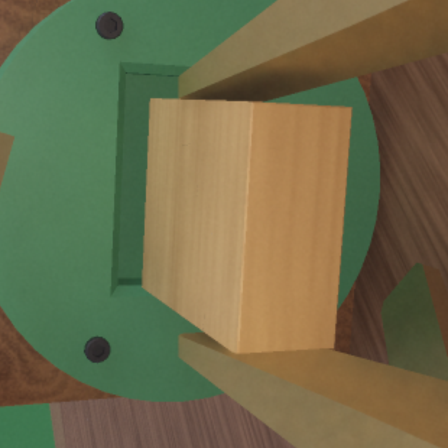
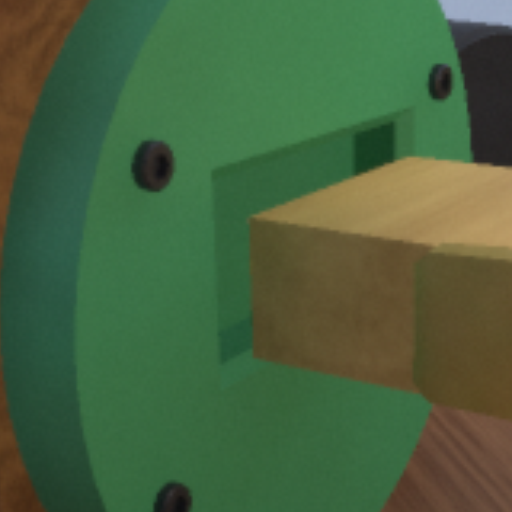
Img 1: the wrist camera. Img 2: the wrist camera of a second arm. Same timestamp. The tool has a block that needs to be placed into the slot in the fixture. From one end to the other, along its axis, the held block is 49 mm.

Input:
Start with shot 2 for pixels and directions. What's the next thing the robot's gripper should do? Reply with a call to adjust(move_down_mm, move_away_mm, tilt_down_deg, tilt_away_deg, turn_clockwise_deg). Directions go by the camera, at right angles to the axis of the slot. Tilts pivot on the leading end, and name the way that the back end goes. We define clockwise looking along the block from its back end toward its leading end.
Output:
adjust(-1.6, 1.7, 0, 0, 0)

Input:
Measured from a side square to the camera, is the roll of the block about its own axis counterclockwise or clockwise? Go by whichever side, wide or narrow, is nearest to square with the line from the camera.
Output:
counterclockwise
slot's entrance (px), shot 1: (176, 182)
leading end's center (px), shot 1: (185, 194)
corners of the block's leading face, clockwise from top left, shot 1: (149, 98), (228, 102), (218, 284), (141, 287)
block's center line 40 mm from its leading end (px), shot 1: (270, 222)
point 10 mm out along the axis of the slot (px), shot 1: (193, 188)
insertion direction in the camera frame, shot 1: [-0.35, -0.14, 0.93]
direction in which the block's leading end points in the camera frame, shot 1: [-0.35, -0.14, 0.93]
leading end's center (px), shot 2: (335, 248)
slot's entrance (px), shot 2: (326, 234)
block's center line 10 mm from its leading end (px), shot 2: (403, 259)
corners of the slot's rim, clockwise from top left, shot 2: (222, 183), (407, 121), (406, 274), (229, 369)
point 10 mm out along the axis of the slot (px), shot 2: (392, 245)
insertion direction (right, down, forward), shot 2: [-0.86, -0.15, 0.49]
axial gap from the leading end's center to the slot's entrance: 2.8 mm
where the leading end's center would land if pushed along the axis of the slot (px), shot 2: (317, 245)
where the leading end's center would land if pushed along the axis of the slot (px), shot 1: (180, 192)

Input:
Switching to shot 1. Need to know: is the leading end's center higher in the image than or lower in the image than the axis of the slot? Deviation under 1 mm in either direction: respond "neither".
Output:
lower

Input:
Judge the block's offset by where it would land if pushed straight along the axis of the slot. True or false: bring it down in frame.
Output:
False
